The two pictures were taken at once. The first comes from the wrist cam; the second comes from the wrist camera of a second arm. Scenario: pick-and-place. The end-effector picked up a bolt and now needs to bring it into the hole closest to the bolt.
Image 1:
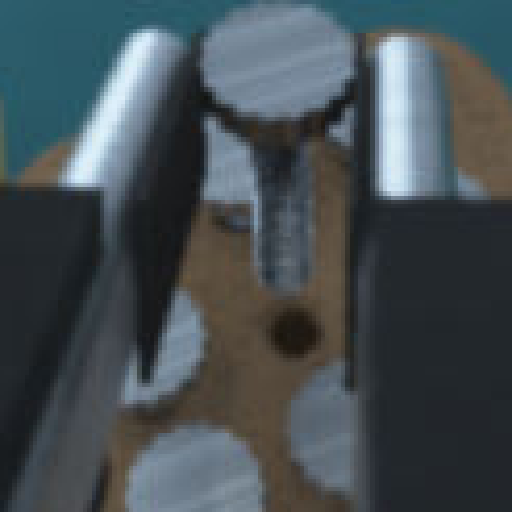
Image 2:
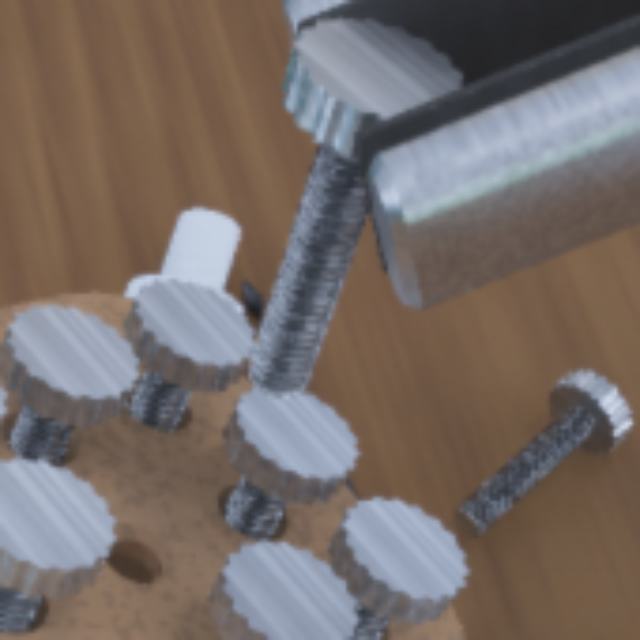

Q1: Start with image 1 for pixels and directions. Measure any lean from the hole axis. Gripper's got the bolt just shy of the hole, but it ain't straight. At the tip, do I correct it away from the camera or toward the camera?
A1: Away
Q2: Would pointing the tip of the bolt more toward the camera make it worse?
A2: Yes
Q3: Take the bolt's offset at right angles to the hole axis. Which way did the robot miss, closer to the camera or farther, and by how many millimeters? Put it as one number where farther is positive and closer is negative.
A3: -5.3 mm
